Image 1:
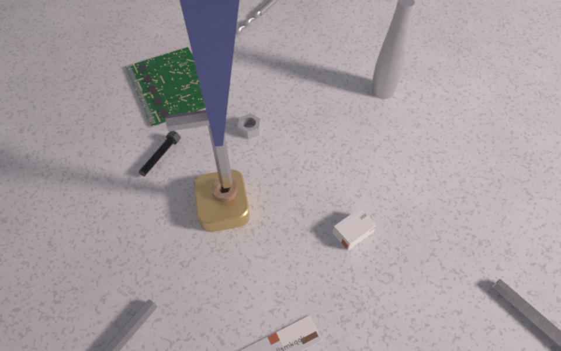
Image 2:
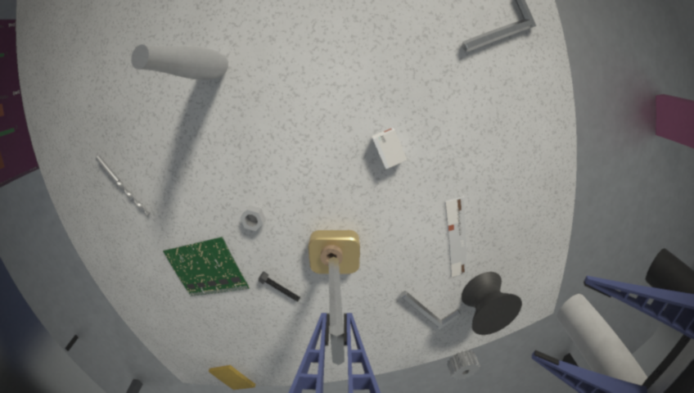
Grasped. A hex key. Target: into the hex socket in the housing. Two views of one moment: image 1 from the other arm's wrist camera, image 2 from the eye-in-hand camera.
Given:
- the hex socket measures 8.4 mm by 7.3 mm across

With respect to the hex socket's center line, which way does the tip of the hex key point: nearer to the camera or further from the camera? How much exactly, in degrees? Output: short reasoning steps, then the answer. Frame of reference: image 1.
If it were straight, the hex key would be seen about 34° from end-on
It's seen about 31° from end-on
Its rear end leans 34 - 31 = 3° nearer to the camera, so its tip points further from the camera
Answer: further, 3°
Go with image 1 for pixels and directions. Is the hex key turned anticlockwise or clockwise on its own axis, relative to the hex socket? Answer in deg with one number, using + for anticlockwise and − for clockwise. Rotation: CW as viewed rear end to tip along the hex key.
0
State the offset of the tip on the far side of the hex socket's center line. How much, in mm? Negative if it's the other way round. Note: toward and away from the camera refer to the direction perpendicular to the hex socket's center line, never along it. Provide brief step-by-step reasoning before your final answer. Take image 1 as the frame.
Image 1: tip at (226, 183), hex socket at (224, 187)
Image 2: tip at (333, 261), hex socket at (331, 257)
Let g be the gap along the axis, d the offset away from image 1's camera, and s the offset to the right in image 1
s ≈ 2.1 mm
In image 1 it looks 2.2 mm out along the axis: 0.55 g + 0.83 d - 0.01 s = 2.2
In image 2 it looks 1.6 mm across the axis (right is positive): -0.99 d - 0.11 s = 1.6
Solving: g = 6.8 mm, d = -1.8 mm
Answer: -1.8
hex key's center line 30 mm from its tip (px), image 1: (221, 157)
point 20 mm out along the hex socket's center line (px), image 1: (220, 170)
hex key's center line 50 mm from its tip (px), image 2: (335, 311)
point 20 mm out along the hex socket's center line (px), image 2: (330, 274)
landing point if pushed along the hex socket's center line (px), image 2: (333, 255)
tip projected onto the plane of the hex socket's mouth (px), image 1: (227, 189)
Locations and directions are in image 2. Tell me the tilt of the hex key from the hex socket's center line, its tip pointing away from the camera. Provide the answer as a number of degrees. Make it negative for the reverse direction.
0
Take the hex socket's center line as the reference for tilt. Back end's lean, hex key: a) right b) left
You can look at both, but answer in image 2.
a
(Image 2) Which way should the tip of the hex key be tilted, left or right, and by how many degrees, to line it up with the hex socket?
Right, 3 degrees
